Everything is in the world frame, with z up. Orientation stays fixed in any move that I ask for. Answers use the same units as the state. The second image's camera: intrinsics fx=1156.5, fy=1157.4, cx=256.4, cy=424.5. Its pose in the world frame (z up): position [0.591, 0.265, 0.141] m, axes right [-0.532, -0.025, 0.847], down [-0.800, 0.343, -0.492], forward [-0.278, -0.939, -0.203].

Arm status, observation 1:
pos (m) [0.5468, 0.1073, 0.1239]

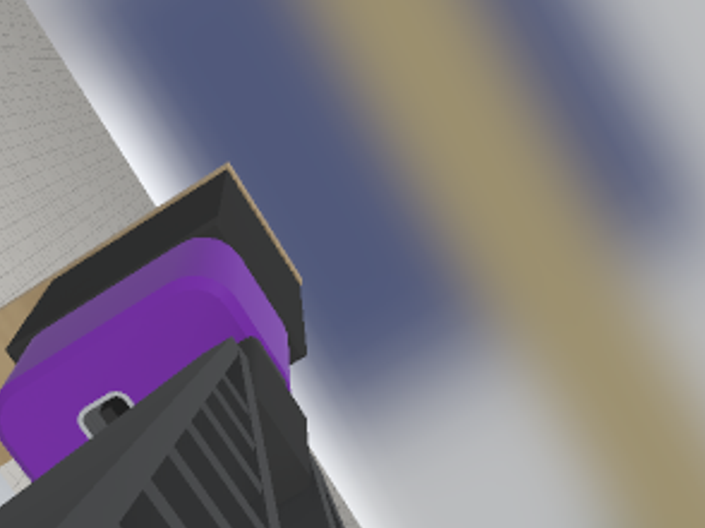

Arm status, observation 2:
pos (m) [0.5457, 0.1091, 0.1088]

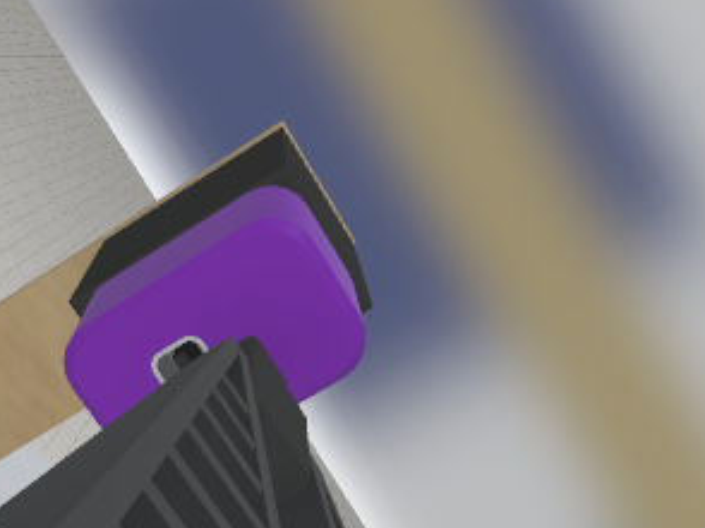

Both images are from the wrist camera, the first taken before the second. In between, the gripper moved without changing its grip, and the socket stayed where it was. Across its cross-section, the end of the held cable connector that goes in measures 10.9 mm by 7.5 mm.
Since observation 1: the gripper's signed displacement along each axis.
[-0.0011, 0.0018, -0.0151]
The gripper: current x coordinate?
0.5457 m
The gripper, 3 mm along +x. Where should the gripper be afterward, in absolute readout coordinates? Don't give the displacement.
[0.5487, 0.1091, 0.1088]
